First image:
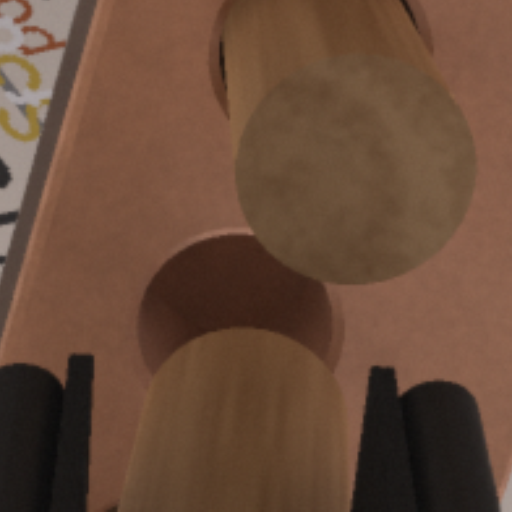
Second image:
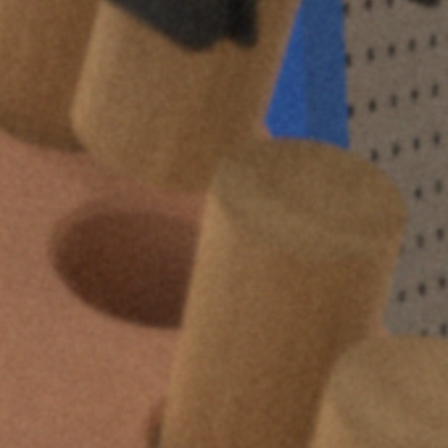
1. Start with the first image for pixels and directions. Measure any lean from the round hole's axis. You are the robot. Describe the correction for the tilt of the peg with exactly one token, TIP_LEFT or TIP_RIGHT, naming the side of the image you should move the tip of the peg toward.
TIP_LEFT
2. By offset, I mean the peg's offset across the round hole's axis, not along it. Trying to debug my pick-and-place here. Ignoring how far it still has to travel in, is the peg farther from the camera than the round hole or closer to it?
Farther
